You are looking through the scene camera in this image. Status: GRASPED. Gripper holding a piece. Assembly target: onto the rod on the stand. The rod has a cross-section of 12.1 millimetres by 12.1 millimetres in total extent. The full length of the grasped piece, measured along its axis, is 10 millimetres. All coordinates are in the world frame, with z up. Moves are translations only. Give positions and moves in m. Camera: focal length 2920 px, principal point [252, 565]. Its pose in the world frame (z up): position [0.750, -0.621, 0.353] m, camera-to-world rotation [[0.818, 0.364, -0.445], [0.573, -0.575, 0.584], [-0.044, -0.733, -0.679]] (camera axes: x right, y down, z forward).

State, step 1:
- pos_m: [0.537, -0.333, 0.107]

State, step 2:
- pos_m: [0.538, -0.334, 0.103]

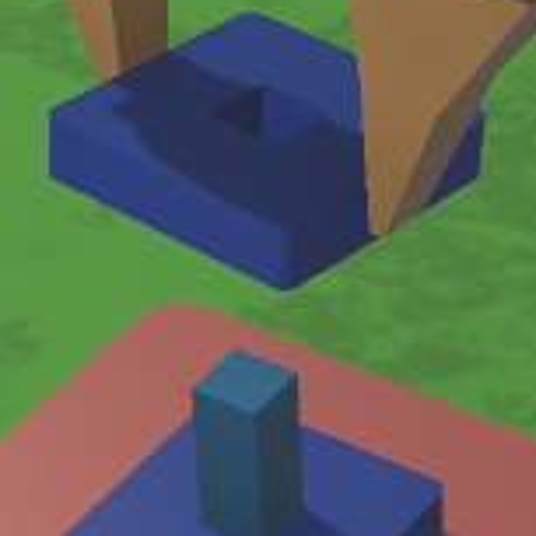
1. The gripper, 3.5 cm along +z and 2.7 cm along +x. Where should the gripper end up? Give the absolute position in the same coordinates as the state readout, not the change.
[0.565, -0.334, 0.138]
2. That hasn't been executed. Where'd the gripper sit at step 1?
[0.537, -0.333, 0.107]
